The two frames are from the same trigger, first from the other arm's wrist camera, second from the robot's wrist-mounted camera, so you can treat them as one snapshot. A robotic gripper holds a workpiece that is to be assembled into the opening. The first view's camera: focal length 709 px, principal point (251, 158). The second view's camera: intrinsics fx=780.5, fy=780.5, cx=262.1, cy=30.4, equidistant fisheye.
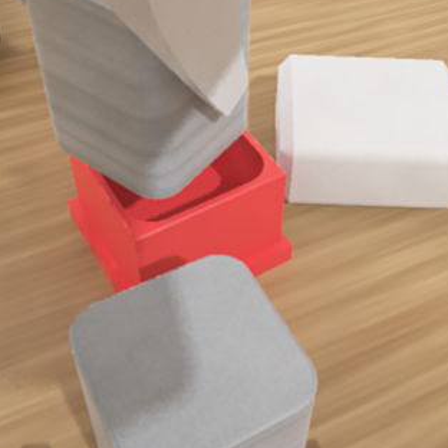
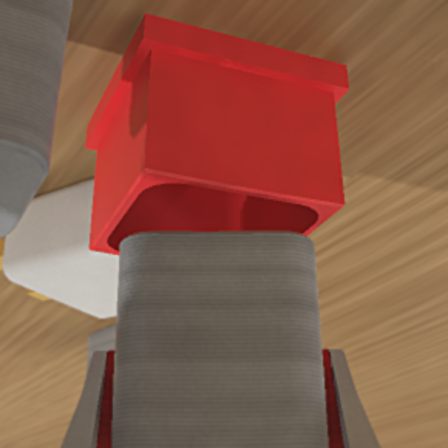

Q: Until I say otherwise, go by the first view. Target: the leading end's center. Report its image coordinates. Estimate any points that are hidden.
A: (153, 131)

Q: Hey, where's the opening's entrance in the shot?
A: (173, 152)

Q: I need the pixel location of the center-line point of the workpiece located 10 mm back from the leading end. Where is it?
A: (149, 91)

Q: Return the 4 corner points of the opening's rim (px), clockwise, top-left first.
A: (74, 134), (200, 87), (275, 170), (139, 231)

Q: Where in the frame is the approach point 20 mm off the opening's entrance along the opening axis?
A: (168, 73)

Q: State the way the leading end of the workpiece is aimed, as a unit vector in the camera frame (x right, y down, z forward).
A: [-0.03, 0.71, 0.70]

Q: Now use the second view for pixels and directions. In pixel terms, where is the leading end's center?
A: (217, 266)

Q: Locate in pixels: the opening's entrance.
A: (209, 232)

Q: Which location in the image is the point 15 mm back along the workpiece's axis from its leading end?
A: (218, 357)

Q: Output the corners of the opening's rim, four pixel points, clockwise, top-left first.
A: (151, 177), (332, 209), (254, 273), (99, 249)

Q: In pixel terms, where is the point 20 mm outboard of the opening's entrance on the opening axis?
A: (209, 347)

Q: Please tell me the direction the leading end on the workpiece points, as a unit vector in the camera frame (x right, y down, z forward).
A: [-0.03, -0.78, 0.63]

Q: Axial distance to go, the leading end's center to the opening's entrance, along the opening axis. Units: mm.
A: 8 mm

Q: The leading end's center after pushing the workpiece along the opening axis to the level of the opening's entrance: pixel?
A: (217, 222)

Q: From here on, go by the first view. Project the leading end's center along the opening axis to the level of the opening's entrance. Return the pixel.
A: (155, 160)

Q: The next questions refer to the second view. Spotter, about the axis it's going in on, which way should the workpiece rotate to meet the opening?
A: Clockwise

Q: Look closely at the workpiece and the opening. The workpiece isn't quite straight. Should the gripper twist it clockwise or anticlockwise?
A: clockwise

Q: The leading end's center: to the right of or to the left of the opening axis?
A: right

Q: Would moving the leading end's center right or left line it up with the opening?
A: left

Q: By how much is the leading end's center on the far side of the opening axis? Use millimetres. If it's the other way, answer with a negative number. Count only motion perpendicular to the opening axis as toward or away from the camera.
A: -4

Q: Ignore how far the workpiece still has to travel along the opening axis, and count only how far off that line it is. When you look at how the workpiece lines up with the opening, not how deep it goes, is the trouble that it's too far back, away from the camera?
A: No

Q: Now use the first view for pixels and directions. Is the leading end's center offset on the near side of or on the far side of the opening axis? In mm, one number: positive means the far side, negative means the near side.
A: -2

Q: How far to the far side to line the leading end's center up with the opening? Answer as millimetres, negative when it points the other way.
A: +2
